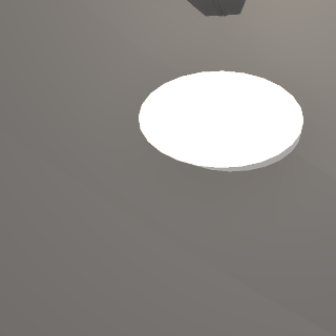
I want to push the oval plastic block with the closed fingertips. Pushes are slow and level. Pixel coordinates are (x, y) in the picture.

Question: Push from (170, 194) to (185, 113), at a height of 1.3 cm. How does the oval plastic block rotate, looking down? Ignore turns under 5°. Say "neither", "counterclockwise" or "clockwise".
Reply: clockwise
